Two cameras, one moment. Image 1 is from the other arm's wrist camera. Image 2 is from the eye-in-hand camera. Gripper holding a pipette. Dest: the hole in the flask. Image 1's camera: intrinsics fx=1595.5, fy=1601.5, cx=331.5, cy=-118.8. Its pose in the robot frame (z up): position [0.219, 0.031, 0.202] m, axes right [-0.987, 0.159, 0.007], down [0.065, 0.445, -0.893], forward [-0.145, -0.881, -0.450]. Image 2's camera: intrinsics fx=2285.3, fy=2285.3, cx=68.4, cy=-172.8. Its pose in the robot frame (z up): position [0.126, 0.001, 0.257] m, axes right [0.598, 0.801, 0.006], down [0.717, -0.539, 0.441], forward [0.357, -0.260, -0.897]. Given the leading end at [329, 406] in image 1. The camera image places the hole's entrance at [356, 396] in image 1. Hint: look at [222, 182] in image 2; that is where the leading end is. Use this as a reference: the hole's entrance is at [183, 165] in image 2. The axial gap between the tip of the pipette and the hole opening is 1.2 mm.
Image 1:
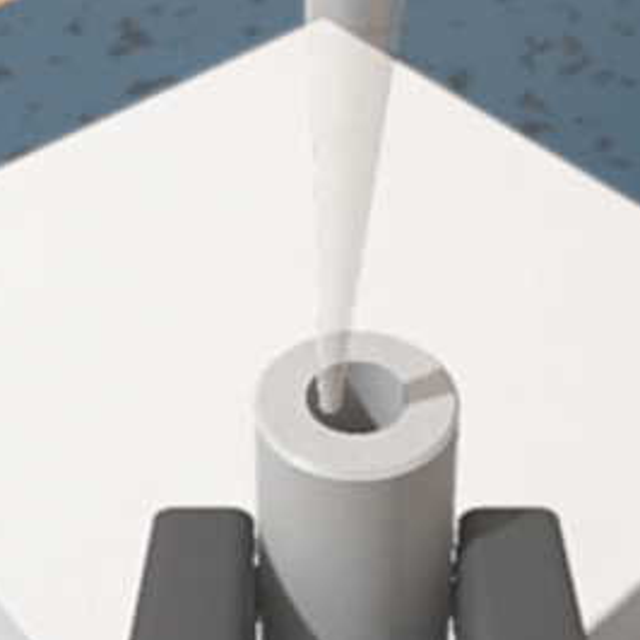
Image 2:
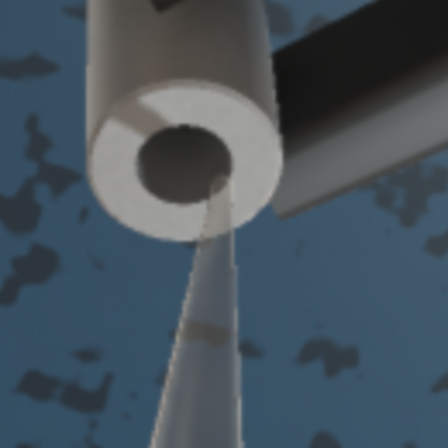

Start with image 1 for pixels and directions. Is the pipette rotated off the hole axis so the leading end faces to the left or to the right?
Left
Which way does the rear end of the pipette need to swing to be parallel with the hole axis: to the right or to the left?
Left
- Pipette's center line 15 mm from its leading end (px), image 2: [209, 320]
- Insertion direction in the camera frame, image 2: [0.02, -0.46, 0.89]
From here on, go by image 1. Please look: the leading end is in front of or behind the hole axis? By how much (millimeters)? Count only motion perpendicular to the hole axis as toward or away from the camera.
2.1 mm in front
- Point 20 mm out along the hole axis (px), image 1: [358, 143]
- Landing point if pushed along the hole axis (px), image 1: [329, 420]
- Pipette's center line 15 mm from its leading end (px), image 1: [342, 204]
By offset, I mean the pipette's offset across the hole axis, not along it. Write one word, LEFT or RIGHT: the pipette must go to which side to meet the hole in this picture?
RIGHT
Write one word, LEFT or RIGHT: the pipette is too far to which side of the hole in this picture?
LEFT
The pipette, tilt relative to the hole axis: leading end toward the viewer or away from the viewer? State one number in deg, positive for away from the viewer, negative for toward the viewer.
-5
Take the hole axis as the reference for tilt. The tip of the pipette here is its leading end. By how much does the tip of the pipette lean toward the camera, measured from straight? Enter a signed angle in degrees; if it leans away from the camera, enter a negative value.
5°
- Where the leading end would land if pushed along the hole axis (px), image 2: [222, 172]
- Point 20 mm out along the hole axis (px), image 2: [193, 355]
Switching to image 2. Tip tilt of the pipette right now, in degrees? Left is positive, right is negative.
-6°
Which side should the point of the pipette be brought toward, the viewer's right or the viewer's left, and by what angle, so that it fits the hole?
The viewer's left, 6°
